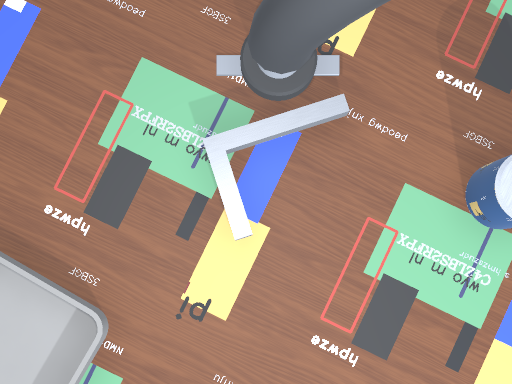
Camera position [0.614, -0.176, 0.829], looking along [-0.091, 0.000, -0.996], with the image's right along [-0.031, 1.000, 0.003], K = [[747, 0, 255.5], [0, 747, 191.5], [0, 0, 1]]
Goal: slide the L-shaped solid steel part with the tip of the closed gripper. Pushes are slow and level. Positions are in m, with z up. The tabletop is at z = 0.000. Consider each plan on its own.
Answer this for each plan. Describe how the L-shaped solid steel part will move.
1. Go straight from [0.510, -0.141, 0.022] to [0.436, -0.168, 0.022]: It slides, and turns counterclockwise by about 20° (seen from above).
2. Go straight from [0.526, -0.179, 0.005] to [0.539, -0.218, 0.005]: It slides, and turns clockwise by about 10° (seen from above).
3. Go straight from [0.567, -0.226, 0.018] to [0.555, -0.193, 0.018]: It slides, and turns counterclockwise by about 10° (seen from above).
